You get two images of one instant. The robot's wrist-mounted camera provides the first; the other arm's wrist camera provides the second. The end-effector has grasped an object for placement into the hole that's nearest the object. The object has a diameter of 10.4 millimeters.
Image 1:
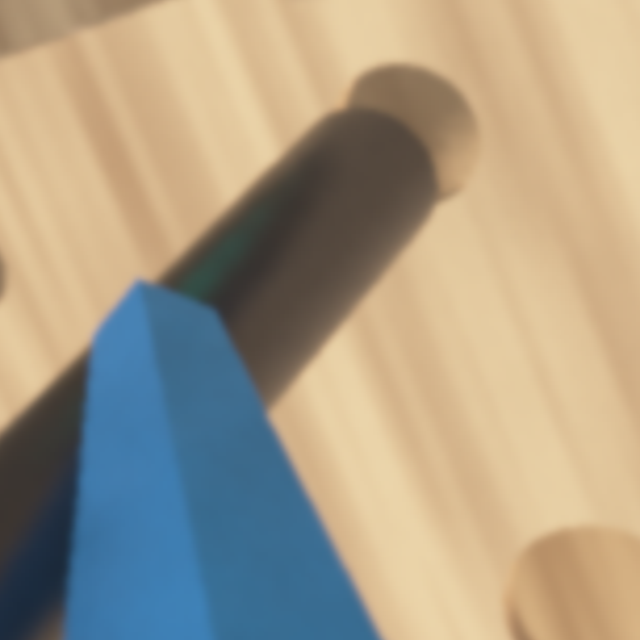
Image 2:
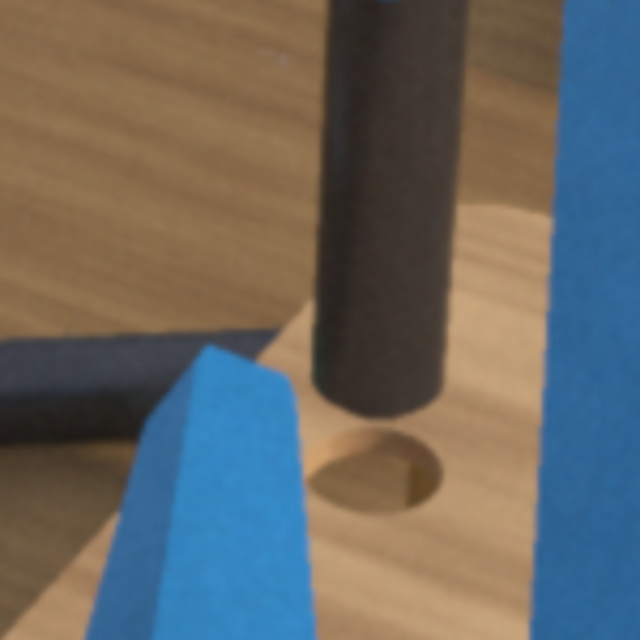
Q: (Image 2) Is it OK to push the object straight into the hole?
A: Yes. It's lined up and straight, so push it straight in.
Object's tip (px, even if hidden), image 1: [370, 172]
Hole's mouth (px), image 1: [405, 136]
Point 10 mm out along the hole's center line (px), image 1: [359, 186]
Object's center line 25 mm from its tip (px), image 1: [236, 319]
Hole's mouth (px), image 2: [373, 470]
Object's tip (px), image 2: [377, 389]
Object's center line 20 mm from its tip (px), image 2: [389, 173]
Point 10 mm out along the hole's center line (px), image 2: [379, 367]
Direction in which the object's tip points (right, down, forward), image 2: [-0.04, 0.86, 0.50]
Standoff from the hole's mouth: 7.8 mm
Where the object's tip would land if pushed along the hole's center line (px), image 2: [372, 469]
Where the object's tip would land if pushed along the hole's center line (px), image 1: [406, 134]

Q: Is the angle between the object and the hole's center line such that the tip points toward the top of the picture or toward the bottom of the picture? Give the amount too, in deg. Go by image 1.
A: 0 degrees
